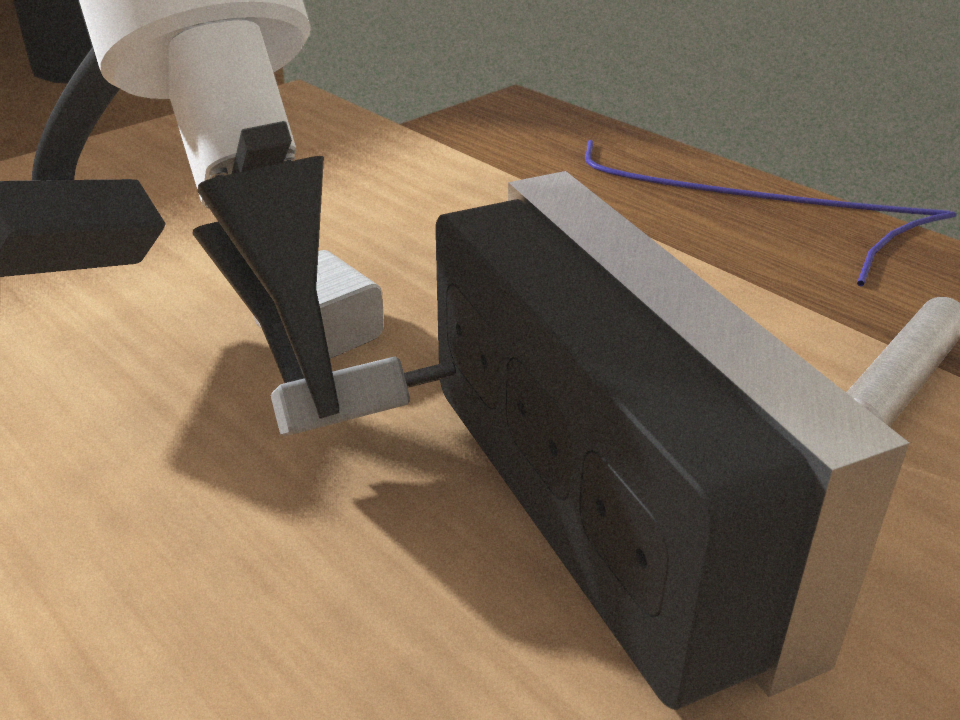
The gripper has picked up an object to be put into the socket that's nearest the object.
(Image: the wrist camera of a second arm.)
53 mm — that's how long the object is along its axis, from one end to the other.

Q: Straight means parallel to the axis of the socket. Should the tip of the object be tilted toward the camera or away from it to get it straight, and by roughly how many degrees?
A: Away from the camera, 4°
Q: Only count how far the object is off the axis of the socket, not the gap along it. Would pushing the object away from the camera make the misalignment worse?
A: Yes
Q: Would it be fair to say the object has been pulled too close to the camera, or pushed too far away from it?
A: pushed
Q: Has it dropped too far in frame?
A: Yes
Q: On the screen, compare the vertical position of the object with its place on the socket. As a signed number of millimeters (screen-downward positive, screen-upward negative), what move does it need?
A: -5.4 mm
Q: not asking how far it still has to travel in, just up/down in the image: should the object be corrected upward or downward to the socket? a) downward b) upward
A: b
